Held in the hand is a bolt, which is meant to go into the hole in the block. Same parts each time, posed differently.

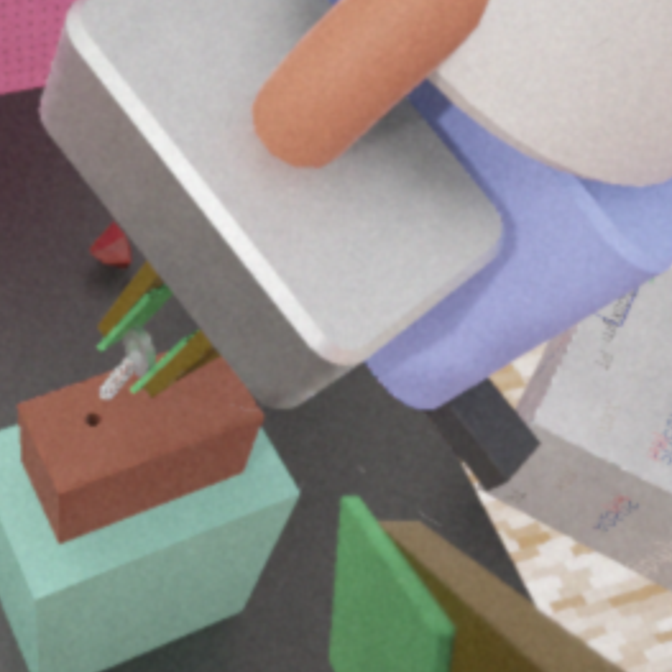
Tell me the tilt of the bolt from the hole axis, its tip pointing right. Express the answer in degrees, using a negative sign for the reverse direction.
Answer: -12.7
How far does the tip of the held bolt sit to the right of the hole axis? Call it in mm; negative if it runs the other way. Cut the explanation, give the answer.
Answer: 3.1
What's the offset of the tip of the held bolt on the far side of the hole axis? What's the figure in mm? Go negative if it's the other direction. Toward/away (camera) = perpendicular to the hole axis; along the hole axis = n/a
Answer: 0.5
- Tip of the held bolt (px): (106, 392)
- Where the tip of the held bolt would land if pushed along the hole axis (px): (104, 418)

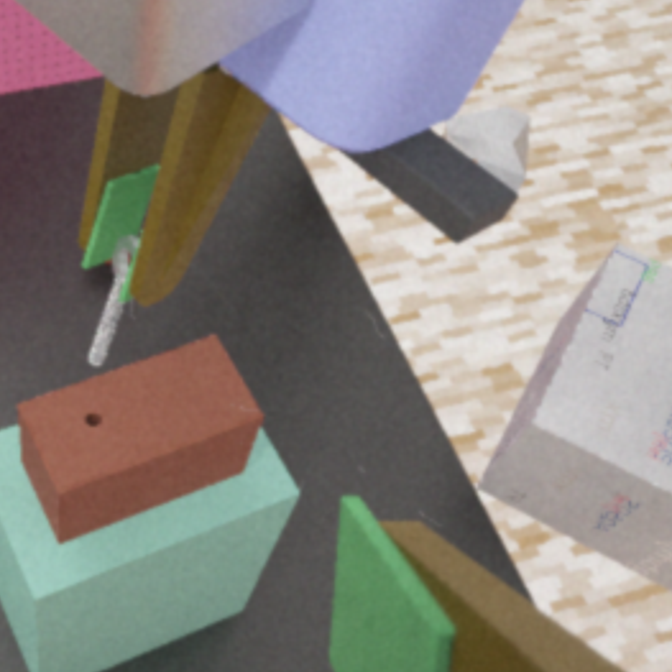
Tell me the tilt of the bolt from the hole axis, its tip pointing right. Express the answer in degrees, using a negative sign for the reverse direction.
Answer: -11.6
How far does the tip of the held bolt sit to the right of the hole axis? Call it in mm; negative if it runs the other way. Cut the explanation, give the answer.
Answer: -0.3
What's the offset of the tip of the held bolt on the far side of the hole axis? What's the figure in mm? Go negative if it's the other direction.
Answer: 1.5
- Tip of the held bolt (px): (95, 360)
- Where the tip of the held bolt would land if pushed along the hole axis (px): (92, 414)

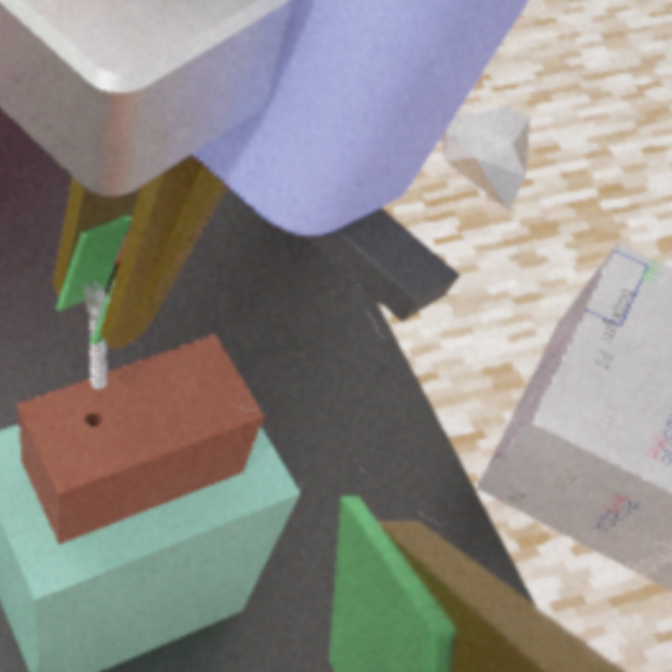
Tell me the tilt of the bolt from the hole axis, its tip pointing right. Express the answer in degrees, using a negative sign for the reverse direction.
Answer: 2.3
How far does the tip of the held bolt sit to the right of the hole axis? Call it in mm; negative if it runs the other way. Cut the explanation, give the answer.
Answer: 0.8
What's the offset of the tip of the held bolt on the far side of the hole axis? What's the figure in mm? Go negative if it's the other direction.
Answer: 4.2
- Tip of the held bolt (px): (98, 383)
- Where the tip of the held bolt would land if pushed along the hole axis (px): (96, 406)
